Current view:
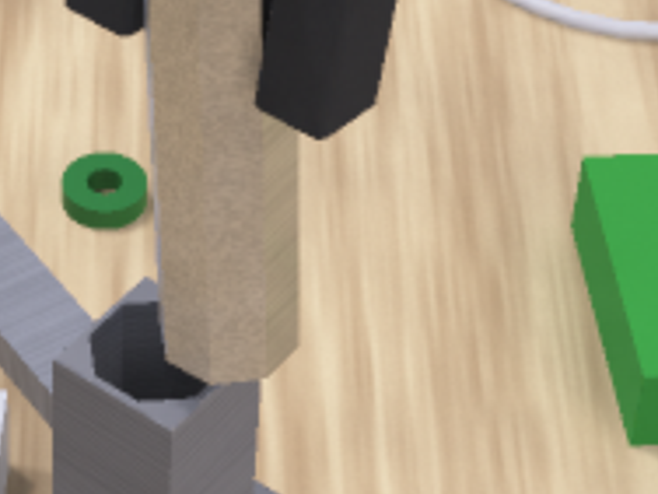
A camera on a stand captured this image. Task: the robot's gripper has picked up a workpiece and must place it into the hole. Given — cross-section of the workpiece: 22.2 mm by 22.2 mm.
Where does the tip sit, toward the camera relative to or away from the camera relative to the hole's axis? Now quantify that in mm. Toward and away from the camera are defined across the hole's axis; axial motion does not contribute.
Toward, 3.4 mm
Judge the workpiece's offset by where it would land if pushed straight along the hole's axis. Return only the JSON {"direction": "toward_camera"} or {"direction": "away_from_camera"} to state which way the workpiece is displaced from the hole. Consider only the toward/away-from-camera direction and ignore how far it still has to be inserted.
{"direction": "toward_camera"}
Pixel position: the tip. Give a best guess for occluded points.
[229, 337]
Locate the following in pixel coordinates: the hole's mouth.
[158, 350]
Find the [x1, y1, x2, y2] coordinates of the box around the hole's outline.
[89, 300, 227, 401]
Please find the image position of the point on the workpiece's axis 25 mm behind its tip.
[226, 230]
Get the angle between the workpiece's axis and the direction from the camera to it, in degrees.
43°
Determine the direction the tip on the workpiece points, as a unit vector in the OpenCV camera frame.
[0.06, 0.72, 0.69]
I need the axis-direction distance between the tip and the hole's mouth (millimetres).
7.5 mm
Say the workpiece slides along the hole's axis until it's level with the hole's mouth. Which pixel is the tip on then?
[227, 368]
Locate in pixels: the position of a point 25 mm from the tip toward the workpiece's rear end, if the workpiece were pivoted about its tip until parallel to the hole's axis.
[235, 230]
